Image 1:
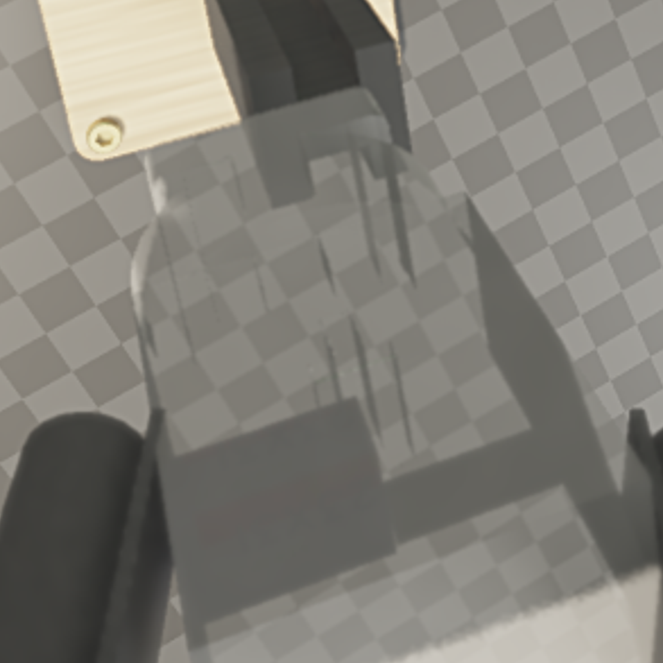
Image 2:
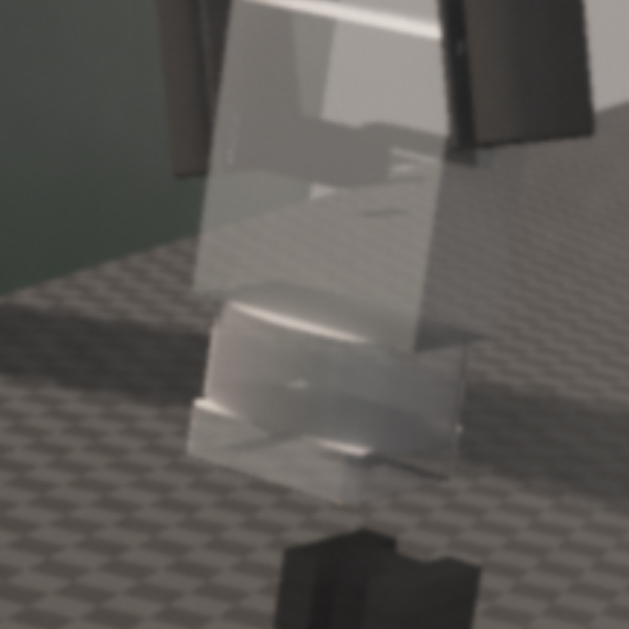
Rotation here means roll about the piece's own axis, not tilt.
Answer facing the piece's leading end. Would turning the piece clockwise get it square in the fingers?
no
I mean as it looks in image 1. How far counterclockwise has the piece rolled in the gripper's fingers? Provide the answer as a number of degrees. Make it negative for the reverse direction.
9
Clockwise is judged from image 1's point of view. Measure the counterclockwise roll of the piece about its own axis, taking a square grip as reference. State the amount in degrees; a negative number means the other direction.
9
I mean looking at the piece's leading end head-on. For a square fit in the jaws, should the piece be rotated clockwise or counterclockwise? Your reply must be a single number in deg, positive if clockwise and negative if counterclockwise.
-9
